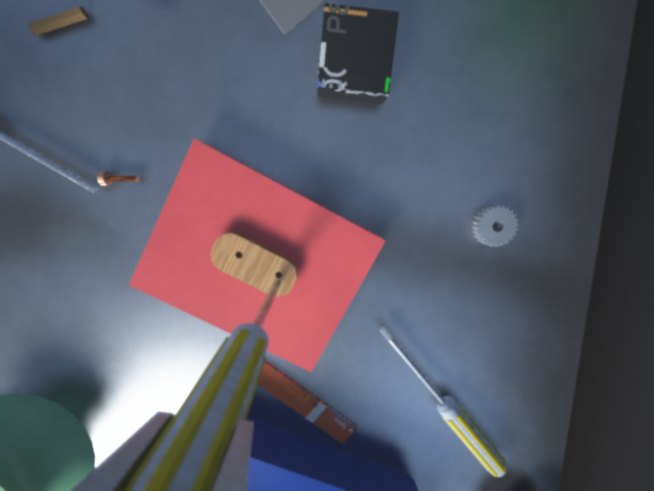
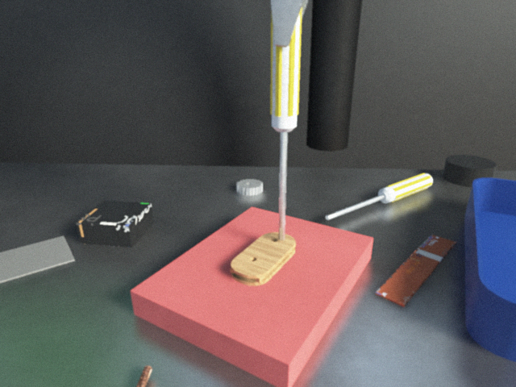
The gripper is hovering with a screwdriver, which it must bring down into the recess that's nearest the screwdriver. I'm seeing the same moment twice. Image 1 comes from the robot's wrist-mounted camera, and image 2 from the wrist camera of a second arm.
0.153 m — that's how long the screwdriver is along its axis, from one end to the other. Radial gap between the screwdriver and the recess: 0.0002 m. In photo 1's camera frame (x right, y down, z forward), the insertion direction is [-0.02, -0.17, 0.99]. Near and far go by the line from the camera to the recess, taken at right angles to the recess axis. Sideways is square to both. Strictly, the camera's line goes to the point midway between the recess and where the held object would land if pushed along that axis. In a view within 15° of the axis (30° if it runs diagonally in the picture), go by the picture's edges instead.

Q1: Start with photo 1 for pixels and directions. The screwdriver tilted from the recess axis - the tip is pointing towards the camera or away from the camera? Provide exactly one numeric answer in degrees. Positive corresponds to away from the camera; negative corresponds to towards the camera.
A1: 0

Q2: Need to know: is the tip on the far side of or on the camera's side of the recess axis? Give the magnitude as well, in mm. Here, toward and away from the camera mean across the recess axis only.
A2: 4.5 mm to the far side

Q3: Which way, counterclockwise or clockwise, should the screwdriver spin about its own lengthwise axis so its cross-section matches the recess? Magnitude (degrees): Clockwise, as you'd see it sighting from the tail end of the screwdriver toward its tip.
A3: Hard to tell from this view: probably between 49° clockwise and 14° clockwise. I'd look again from closer, or from another side.
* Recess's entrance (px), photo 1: (278, 275)
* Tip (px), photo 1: (278, 282)
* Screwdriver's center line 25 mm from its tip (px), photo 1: (271, 295)
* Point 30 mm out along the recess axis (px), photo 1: (270, 289)
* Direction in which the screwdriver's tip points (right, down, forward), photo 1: [-0.02, -0.17, 0.99]
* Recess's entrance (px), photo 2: (274, 240)
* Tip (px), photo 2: (281, 239)
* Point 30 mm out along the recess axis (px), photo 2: (275, 200)
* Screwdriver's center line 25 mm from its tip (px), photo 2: (282, 206)
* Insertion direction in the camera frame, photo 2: [0.01, 0.92, 0.40]
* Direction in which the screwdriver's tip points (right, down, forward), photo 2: [0.01, 0.92, 0.40]
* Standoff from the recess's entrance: 1.1 mm
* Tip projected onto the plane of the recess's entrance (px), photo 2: (281, 240)
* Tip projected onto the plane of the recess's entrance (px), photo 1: (278, 282)

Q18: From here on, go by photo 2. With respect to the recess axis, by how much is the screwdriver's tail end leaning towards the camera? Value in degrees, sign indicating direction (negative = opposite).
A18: 0
